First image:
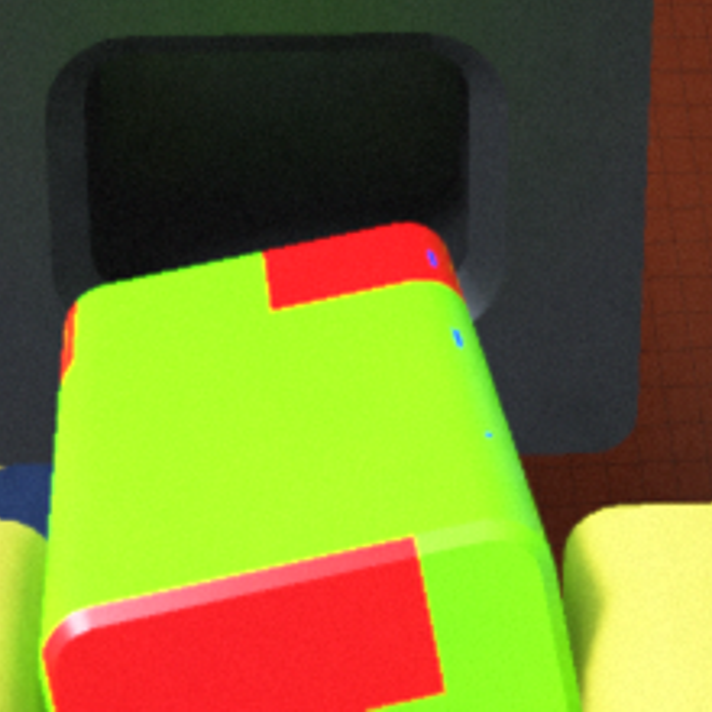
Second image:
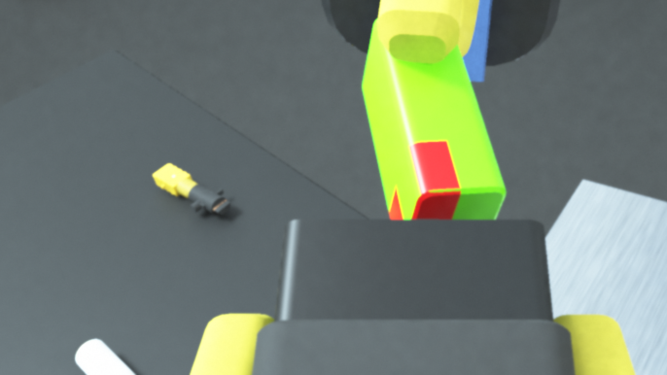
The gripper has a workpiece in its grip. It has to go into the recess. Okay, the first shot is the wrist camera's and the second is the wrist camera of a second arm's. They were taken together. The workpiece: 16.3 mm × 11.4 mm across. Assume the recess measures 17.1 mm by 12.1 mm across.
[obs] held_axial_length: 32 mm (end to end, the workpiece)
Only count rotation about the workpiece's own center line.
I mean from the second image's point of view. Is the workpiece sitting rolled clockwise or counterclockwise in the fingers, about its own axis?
Clockwise

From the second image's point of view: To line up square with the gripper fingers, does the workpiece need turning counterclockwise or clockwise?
Counterclockwise
